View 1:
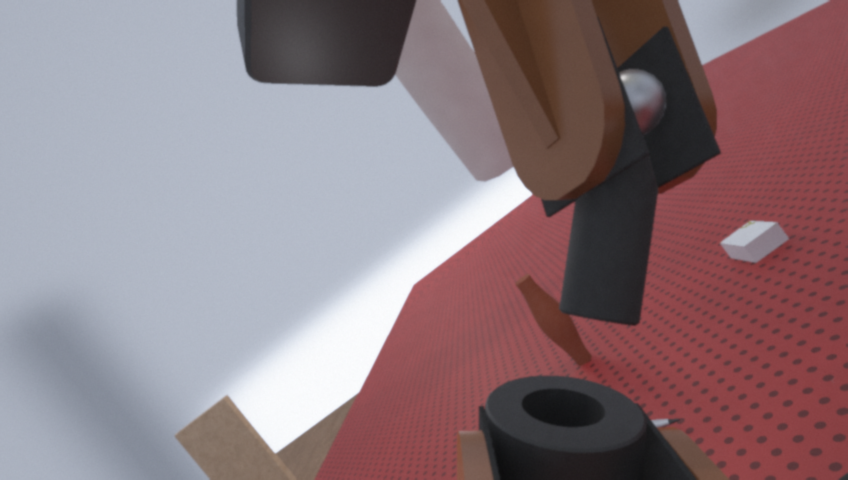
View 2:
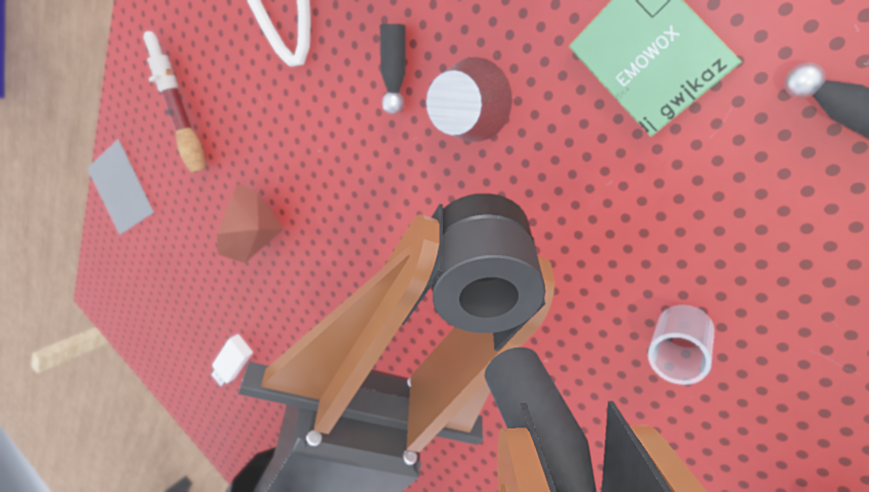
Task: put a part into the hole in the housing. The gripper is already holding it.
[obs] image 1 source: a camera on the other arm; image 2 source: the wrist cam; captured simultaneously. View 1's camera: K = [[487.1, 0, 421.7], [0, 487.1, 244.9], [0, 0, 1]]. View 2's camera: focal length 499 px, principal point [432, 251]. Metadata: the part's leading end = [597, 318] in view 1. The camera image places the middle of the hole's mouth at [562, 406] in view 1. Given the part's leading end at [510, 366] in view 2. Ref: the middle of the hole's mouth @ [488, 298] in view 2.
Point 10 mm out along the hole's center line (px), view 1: [563, 348]
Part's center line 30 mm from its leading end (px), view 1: [624, 132]
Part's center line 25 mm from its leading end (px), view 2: [568, 477]
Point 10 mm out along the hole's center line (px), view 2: [493, 333]
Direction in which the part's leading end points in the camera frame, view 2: [-0.26, -0.56, 0.79]
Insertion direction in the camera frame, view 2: [-0.02, -0.67, 0.75]
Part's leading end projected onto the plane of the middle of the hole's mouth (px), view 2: [501, 309]
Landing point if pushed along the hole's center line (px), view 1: [594, 412]
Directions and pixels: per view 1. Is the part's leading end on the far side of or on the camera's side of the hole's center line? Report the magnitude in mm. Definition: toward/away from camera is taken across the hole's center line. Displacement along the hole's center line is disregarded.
Camera's side, 1 mm
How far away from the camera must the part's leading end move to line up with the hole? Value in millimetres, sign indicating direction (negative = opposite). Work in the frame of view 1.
1
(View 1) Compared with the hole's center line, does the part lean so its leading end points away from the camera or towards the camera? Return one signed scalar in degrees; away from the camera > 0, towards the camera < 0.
-14
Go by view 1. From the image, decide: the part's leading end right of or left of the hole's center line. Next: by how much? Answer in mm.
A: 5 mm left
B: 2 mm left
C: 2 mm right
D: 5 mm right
D
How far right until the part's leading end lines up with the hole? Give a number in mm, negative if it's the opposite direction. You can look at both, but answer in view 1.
-5
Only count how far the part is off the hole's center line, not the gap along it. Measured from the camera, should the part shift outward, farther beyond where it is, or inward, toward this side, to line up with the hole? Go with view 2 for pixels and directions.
Inward
